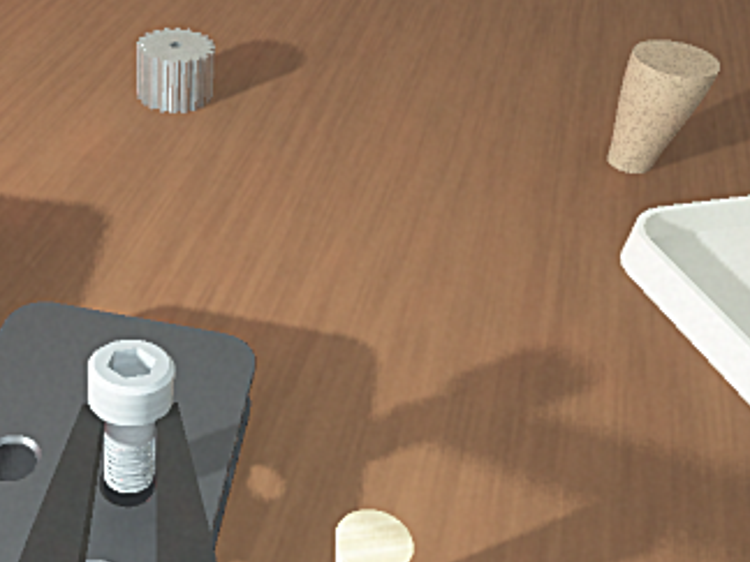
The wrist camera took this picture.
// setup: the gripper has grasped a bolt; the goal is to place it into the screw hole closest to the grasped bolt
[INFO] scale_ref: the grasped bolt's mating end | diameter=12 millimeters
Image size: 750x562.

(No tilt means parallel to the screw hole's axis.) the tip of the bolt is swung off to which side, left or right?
left
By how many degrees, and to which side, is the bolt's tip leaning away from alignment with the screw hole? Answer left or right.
2 degrees, left
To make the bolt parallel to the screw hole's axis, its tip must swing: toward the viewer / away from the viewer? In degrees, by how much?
away, 5 deg
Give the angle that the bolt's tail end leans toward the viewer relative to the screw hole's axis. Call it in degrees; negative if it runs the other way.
-5
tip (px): (128, 476)
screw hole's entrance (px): (129, 482)
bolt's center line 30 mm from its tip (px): (131, 380)
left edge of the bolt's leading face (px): (104, 476)
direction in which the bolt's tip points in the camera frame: [-0.06, 0.74, 0.67]
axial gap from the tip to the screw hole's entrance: 2.6 mm
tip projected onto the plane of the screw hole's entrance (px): (129, 482)
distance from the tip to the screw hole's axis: 0.1 mm
